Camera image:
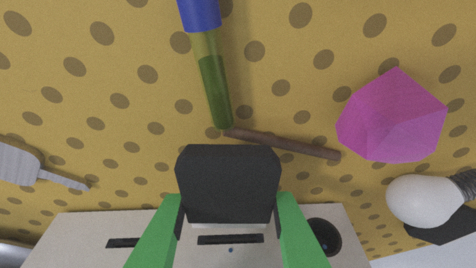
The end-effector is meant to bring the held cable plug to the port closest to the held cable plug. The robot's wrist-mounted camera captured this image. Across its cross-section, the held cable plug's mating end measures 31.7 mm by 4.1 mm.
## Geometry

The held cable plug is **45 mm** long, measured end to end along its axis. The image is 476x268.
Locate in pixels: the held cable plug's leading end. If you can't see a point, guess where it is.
[229, 223]
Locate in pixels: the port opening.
[230, 239]
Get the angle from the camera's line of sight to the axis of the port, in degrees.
25
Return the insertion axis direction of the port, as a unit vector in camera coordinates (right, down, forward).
[0.02, 0.78, 0.62]
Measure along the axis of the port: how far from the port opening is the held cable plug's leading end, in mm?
14.6 mm
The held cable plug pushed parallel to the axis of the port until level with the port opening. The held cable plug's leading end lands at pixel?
[230, 239]
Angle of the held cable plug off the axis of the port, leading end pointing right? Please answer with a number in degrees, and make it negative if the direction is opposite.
-2
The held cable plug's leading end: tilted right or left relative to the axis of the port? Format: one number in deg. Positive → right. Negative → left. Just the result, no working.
-2
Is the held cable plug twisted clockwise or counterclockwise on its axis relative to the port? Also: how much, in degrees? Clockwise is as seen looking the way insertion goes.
1° clockwise
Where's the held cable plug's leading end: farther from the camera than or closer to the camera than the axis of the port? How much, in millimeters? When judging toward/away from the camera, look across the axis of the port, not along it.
0.1 mm closer
